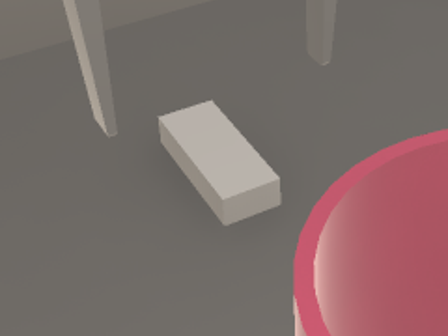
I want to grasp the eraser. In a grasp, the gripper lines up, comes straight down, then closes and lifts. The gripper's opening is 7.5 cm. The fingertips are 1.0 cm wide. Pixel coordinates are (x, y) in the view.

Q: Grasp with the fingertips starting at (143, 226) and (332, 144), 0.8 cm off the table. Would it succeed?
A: Yes.
